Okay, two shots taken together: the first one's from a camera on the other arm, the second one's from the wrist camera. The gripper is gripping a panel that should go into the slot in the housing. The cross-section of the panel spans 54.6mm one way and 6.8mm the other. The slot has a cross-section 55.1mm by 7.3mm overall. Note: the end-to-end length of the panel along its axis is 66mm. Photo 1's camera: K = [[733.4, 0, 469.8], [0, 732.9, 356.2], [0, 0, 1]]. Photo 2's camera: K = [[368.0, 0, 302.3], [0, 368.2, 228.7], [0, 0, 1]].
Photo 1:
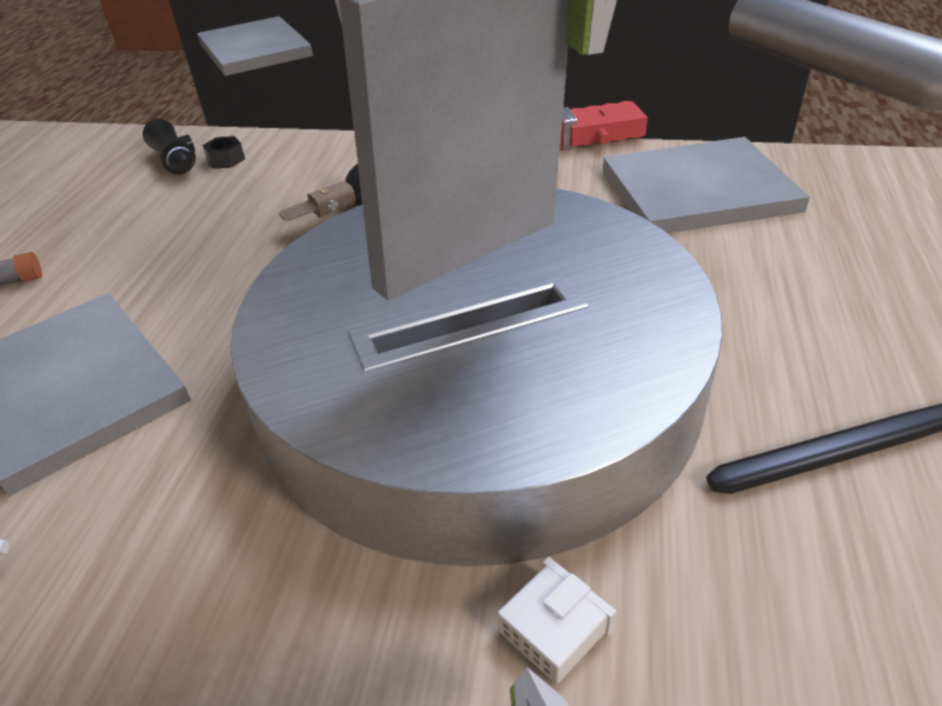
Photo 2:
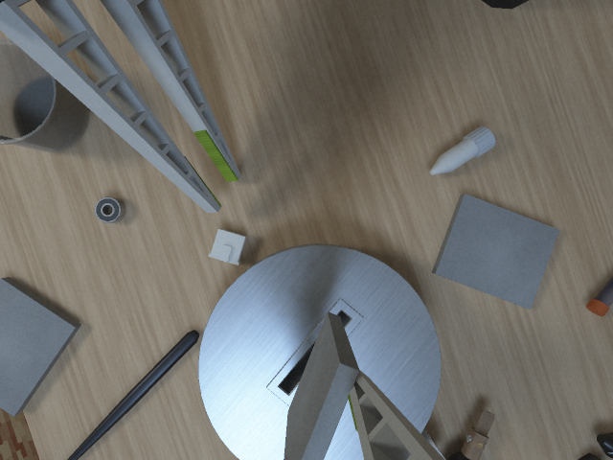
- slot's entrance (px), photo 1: (468, 317)
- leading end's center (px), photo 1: (468, 254)
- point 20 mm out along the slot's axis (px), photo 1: (464, 257)
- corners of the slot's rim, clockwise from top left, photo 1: (370, 336), (552, 285), (563, 299), (377, 352)
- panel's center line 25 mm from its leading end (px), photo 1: (467, 164)
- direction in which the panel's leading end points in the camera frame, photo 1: [0.00, 0.75, 0.66]
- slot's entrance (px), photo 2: (315, 352)
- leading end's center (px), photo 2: (313, 364)
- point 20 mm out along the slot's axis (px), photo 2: (317, 365)
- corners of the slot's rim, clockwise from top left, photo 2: (341, 310), (351, 319), (288, 394), (278, 386)
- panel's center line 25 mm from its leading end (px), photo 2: (315, 386)
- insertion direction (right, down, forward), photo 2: [-0.03, 0.01, 1.00]
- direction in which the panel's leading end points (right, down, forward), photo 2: [0.00, -0.03, 1.00]
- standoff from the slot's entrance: 22.7 mm
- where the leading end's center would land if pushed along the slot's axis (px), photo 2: (311, 349)
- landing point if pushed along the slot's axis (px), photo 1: (472, 322)
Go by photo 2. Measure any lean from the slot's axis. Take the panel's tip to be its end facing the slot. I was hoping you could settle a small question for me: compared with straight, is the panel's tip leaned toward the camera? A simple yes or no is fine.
Yes
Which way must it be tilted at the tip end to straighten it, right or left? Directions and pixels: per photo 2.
left
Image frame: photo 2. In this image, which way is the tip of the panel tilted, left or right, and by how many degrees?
Right, 2.3 degrees
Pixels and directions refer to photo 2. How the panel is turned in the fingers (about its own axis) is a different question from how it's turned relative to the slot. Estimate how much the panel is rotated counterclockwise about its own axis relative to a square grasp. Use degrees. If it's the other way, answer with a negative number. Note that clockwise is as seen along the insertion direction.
18.6
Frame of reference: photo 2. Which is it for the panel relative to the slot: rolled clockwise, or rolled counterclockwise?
counterclockwise
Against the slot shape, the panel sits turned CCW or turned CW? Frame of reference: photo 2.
CCW
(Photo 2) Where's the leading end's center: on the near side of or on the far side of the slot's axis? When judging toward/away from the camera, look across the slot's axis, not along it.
near side
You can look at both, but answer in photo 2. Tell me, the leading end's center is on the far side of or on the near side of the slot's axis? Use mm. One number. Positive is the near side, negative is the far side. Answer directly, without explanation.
2.0
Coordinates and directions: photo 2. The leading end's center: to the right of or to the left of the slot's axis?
left
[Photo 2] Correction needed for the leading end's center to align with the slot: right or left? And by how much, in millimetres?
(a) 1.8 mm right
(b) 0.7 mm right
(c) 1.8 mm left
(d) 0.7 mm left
a
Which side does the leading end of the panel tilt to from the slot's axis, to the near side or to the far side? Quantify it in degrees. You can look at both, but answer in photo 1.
near side, 0.8 degrees
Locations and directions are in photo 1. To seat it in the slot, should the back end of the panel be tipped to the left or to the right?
left
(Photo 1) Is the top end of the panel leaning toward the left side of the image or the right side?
Right side
